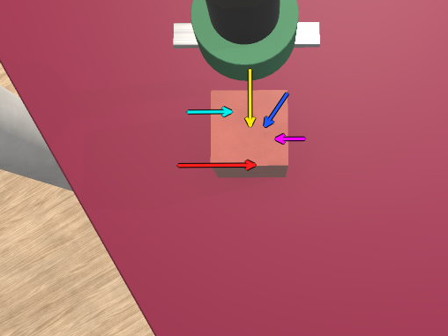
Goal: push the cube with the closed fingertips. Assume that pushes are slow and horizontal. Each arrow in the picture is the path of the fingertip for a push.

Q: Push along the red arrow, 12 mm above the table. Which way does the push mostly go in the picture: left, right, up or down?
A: right

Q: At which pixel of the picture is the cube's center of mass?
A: [250, 136]

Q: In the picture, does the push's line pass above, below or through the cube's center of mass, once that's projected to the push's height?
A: Below it

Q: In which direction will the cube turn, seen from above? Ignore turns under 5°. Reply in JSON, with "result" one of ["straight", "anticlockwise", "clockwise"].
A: {"result": "anticlockwise"}
